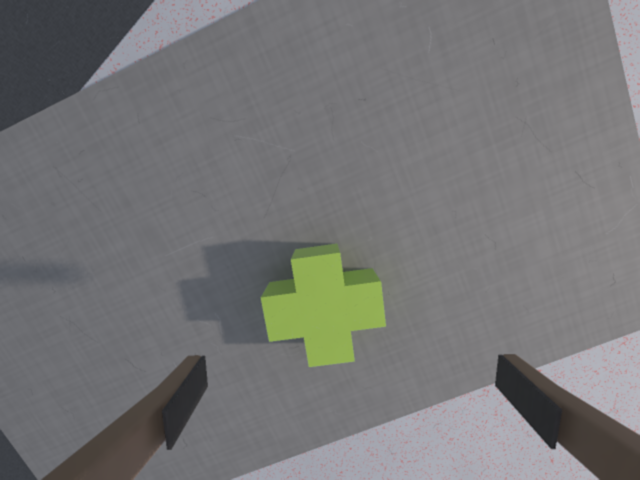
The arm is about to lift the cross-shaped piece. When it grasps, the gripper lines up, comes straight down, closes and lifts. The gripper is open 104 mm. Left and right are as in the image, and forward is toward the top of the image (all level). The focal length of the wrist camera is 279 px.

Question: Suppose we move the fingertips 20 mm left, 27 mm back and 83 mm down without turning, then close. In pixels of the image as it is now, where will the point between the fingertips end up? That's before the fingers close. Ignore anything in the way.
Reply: (306, 327)

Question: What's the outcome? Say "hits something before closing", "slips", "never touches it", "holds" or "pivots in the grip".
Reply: holds

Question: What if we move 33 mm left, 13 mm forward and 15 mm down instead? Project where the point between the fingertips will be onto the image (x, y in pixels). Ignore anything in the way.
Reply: (265, 316)

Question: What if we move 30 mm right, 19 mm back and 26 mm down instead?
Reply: (408, 372)

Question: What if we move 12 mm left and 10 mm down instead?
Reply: (318, 353)

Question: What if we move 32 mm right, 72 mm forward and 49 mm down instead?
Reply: (410, 174)
